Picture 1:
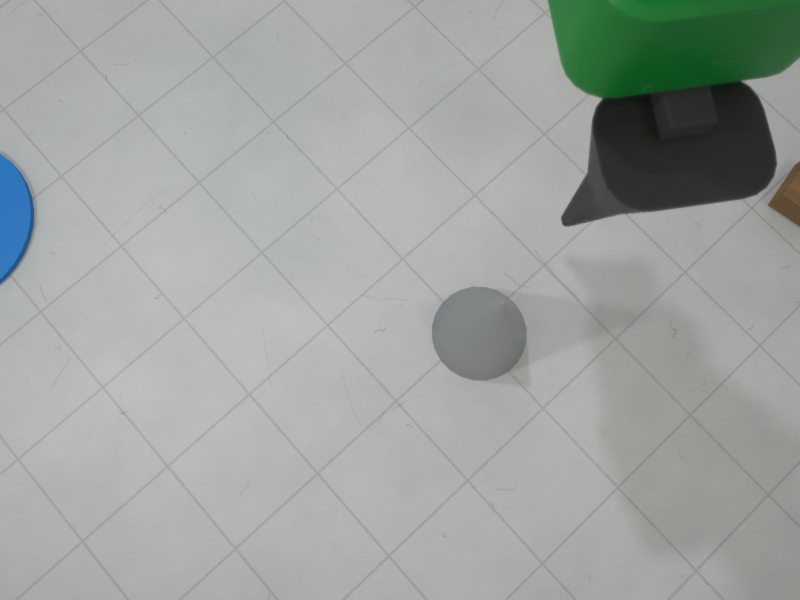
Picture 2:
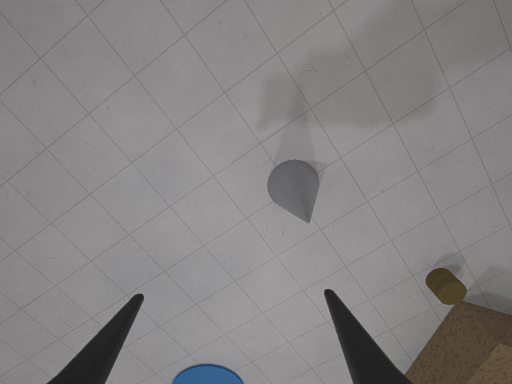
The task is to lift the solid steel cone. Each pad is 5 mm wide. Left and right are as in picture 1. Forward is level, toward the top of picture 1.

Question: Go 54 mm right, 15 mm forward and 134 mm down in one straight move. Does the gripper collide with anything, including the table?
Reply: No.
